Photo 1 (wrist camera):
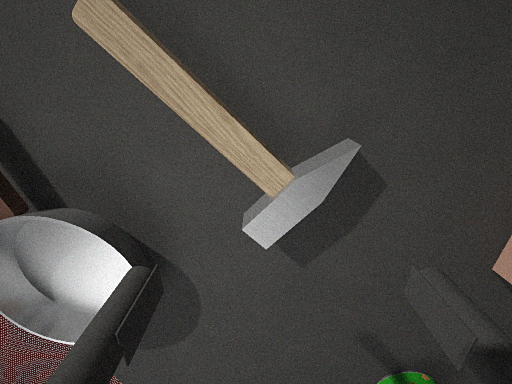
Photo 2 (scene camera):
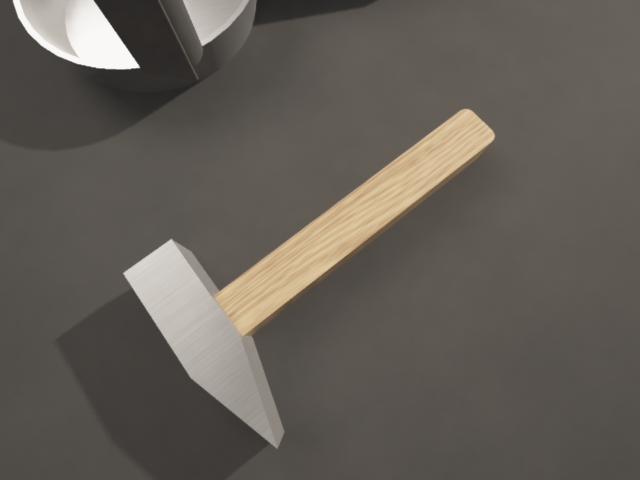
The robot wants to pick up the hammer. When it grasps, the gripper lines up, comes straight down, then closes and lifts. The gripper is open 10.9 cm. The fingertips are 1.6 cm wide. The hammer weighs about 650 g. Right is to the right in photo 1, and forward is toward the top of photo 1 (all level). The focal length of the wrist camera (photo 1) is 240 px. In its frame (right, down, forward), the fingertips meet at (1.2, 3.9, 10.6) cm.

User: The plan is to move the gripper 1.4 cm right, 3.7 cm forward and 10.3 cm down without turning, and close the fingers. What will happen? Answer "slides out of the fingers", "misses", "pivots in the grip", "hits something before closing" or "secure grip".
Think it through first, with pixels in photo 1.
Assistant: Open fingertips: (222, 146) and (363, 145)
Their height above the table: 1.8 cm
Way in: a finger hits the hammer at (221, 153).
Answer: hits something before closing
